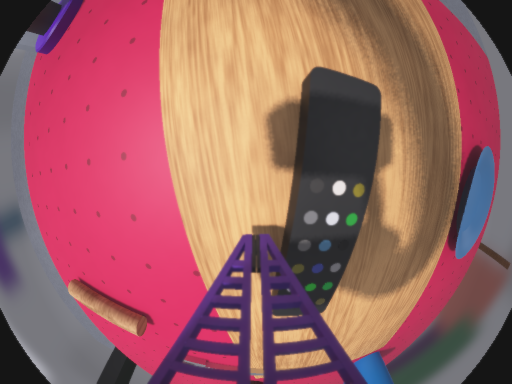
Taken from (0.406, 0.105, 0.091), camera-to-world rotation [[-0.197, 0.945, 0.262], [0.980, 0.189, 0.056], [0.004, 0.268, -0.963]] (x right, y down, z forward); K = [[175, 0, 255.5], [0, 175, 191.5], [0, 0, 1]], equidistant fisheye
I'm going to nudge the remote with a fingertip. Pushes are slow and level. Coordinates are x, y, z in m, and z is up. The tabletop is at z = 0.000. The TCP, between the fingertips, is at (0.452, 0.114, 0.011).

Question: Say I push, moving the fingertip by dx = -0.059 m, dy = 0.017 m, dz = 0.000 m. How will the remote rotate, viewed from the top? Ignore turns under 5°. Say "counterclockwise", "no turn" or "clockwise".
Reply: clockwise

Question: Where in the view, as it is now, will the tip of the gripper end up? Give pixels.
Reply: (316, 131)

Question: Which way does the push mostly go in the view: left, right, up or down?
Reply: up

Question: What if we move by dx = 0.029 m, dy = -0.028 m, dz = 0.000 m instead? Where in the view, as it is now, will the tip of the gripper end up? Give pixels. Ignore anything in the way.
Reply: (201, 268)

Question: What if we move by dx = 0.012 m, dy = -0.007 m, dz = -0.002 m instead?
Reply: (240, 251)
